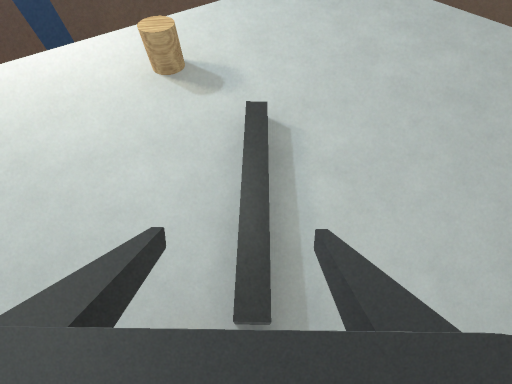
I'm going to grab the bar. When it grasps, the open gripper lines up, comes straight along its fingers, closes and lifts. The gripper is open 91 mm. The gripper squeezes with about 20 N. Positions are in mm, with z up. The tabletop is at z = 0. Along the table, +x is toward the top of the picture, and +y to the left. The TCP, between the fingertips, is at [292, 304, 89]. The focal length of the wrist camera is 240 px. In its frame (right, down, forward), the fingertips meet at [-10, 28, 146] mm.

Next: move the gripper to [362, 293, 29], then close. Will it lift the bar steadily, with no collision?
Yes
